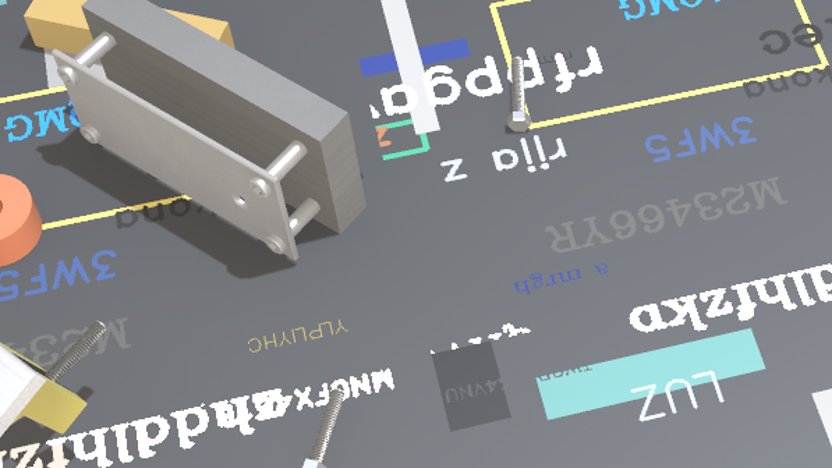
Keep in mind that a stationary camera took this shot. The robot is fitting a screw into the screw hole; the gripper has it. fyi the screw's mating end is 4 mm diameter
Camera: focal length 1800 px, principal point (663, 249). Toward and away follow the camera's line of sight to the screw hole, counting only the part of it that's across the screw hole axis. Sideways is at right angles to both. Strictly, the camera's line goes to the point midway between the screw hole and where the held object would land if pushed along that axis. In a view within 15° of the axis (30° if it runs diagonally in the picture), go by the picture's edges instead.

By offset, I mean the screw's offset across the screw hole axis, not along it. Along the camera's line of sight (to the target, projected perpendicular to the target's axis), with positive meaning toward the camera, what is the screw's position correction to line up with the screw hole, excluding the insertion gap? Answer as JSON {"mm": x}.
{"mm": -8}

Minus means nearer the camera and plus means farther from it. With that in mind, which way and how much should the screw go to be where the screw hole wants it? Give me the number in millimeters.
+8 mm

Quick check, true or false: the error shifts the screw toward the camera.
True
